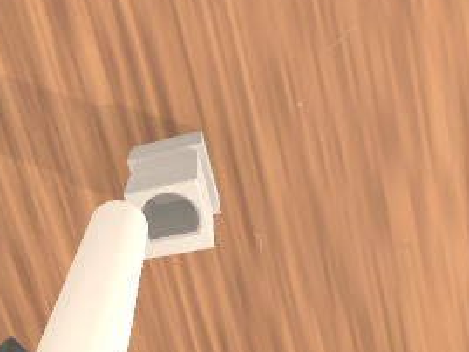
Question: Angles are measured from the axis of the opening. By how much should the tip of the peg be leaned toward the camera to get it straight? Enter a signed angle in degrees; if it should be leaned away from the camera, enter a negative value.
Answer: -2°
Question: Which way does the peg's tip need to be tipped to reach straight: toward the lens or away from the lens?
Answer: Away from the lens, by 2°.
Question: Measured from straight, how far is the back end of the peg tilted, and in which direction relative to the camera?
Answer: 2°, away from the camera
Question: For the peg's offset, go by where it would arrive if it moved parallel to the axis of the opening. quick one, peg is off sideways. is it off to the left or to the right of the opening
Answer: to the left
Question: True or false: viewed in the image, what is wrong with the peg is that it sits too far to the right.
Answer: False
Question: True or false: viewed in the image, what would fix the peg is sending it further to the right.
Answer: True
